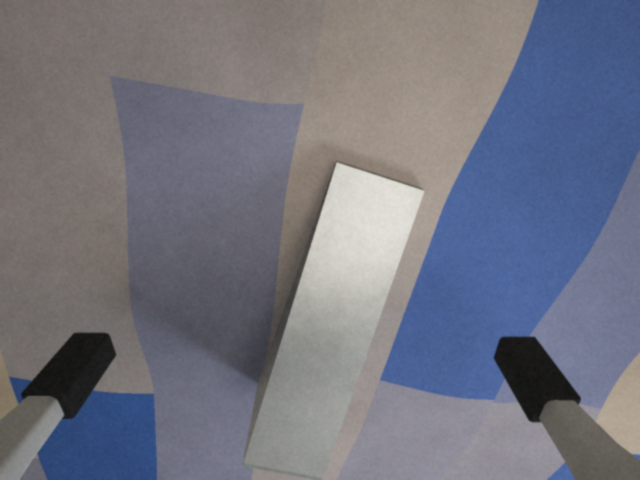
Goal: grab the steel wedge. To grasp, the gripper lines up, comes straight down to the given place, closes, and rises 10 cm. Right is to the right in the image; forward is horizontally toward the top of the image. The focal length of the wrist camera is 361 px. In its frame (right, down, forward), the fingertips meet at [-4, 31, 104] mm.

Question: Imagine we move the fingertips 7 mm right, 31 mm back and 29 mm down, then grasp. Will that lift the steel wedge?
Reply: Yes.
